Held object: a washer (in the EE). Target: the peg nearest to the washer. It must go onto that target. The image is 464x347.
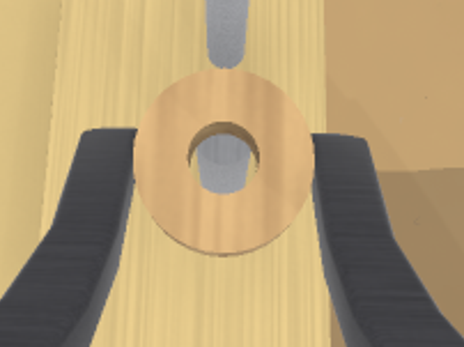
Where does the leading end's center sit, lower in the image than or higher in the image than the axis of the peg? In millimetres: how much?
3.4 mm lower

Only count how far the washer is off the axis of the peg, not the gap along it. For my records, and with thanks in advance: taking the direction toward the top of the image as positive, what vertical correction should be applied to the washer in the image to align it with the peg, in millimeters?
+3.4 mm

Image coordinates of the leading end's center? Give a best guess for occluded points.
(223, 167)

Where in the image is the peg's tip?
(223, 134)

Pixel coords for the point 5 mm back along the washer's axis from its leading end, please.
(223, 160)

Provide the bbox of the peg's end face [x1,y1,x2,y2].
[194, 104, 253, 164]

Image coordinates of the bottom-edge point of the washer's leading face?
(223, 257)

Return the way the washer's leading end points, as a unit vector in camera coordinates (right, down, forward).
[0.02, 0.37, 0.93]

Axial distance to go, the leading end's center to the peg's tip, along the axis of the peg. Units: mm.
Unclear when looking along the axis: roughly 0 to 2 mm. A side view would help.

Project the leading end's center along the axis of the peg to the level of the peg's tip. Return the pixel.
(223, 168)

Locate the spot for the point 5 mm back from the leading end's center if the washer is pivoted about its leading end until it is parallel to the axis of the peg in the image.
(223, 160)
